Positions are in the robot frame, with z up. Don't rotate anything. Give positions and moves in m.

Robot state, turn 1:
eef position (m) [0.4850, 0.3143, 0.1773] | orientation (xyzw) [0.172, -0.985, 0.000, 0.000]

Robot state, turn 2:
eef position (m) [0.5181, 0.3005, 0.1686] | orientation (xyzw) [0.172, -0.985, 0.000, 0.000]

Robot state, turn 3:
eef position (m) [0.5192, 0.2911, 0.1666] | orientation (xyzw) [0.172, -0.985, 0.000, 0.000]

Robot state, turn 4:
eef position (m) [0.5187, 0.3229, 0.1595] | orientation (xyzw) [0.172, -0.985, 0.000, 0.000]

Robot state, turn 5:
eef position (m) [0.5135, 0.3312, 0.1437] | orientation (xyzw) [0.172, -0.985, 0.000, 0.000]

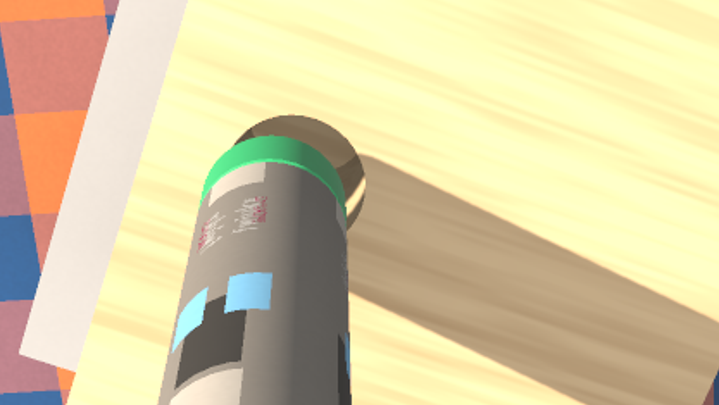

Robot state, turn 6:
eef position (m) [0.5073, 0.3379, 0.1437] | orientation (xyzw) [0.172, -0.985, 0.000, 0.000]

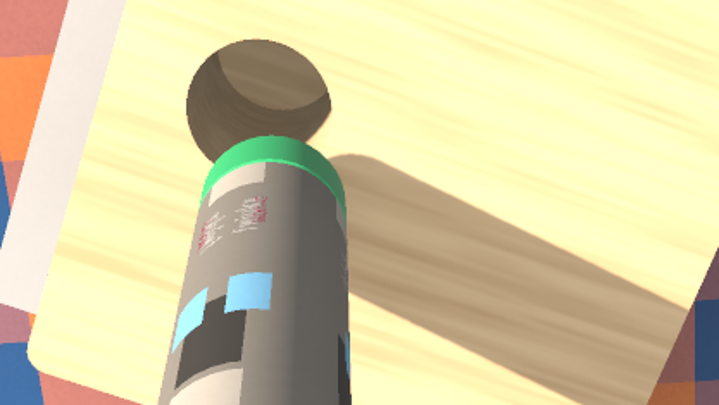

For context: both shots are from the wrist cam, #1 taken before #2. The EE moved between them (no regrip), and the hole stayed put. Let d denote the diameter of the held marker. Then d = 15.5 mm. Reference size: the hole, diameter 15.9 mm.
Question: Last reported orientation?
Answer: [0.172, -0.985, 0.000, 0.000]
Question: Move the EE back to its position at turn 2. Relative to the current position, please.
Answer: [0.0108, -0.0374, 0.0249]
